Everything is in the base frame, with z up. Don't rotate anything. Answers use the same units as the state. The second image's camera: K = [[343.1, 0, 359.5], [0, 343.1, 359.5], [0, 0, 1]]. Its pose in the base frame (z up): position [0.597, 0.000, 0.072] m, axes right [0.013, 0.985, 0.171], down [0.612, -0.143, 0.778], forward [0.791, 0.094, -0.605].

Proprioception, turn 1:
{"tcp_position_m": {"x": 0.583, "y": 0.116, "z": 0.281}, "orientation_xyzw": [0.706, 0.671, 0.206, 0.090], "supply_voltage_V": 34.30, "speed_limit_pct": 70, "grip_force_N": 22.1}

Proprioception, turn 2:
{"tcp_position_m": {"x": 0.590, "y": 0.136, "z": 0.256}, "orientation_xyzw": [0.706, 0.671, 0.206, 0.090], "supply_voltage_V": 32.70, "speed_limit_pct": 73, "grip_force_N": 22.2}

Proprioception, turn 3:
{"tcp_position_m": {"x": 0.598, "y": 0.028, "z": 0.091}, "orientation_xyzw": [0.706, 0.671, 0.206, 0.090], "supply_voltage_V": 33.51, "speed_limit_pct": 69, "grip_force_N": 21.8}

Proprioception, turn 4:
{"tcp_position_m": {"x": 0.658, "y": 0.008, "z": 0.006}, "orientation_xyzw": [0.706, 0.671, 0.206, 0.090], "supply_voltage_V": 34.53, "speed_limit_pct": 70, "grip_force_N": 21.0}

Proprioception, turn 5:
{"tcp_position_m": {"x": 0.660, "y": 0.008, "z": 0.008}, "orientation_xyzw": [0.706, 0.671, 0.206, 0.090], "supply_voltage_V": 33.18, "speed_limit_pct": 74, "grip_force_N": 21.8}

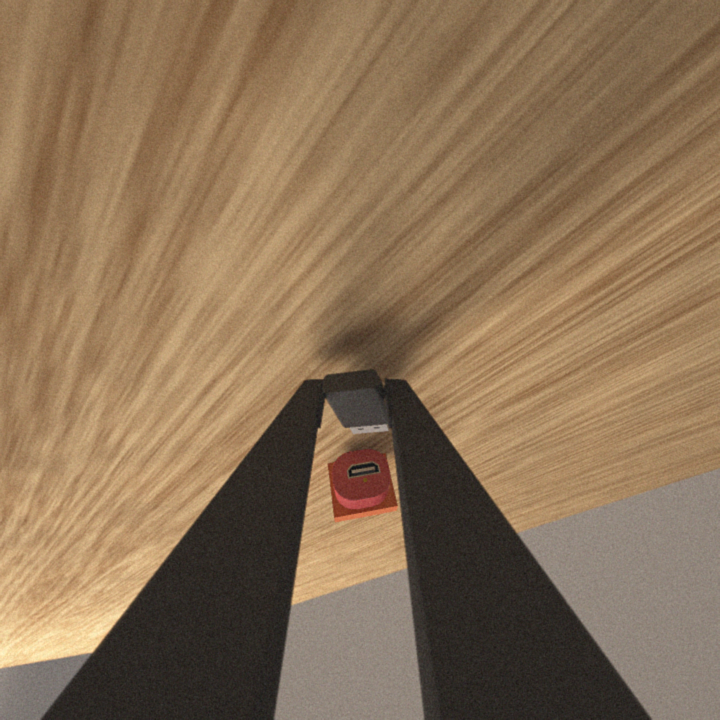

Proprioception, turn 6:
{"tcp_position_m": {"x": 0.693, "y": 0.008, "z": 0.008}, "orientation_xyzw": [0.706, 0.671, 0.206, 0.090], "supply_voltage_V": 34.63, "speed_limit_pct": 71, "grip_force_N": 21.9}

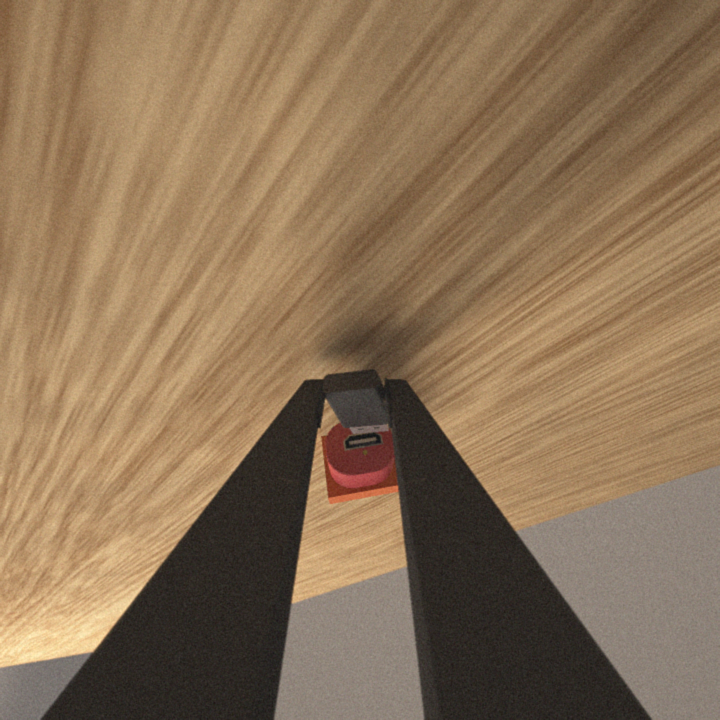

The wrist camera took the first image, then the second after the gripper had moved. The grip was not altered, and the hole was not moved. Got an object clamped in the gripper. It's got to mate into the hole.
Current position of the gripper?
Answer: {"x": 0.693, "y": 0.008, "z": 0.008}

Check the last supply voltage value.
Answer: 34.63 V

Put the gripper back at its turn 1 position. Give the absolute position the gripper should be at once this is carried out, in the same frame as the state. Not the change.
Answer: {"x": 0.583, "y": 0.116, "z": 0.281}
